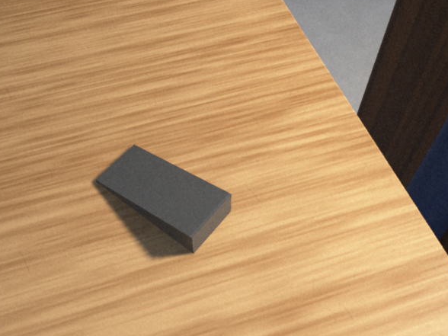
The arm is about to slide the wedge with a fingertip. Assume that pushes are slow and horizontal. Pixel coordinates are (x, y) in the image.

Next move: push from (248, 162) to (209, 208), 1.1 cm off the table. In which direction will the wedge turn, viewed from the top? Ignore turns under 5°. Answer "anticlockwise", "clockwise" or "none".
clockwise
